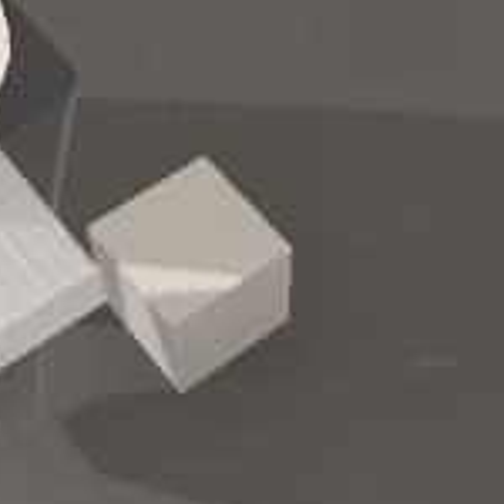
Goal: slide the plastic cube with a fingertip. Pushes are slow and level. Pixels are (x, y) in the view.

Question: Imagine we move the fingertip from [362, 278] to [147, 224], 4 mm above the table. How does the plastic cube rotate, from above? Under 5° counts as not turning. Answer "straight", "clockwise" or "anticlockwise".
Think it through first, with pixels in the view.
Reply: In the view, it goes mostly left.
The center of mass is at [192, 275]. Projected to the push's height, it's at [194, 299].
The push's line passes above the center of mass.
Pushing left, above the center of mass, turns it counterclockwise.
Answer: anticlockwise
